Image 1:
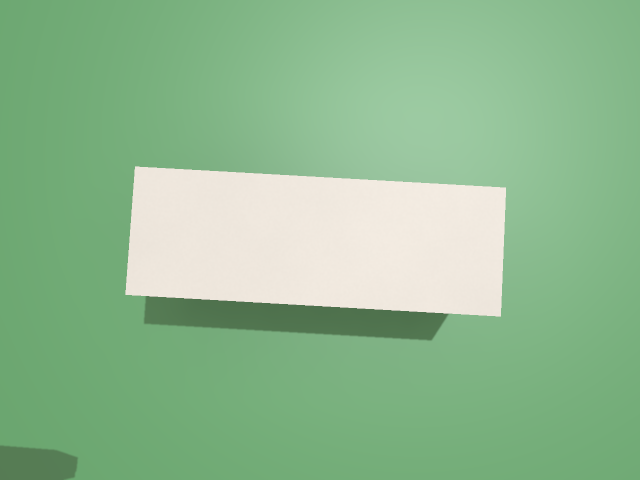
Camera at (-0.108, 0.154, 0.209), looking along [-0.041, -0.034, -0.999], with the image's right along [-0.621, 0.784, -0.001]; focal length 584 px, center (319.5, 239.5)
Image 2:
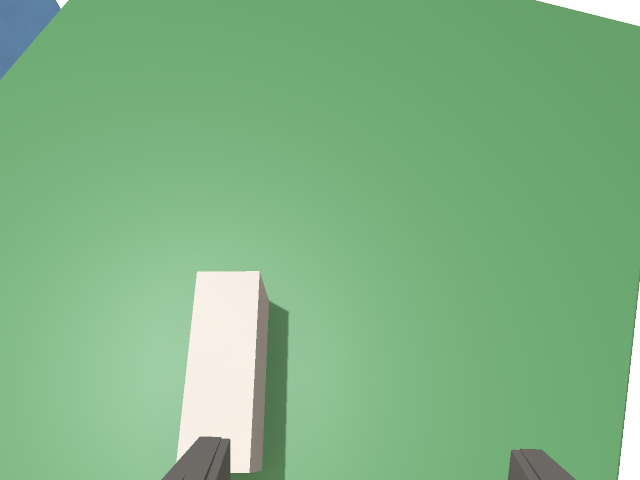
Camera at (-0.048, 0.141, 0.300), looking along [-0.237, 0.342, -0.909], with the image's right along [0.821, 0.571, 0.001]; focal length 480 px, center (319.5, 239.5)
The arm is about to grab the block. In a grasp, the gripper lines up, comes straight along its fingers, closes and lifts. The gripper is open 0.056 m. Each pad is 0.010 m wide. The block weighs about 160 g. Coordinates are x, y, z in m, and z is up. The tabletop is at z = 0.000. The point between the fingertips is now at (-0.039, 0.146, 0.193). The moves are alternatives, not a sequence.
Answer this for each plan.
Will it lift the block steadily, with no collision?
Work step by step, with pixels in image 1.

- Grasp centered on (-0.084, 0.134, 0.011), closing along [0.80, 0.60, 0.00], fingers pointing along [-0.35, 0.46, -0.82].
Open fingertips: (226, 372) and (231, 206)
Their height above the table: 0.011 m
Way in: a finger hits the block at (140, 183).
Answer: No.

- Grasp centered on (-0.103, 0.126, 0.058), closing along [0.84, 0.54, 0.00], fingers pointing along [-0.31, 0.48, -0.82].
Open fingertips: (211, 327) and (234, 113)
Their height above the table: 0.058 m
Way in: clear.
Between the pads: nothing. They close 0.002 m short of it.
Answer: No.
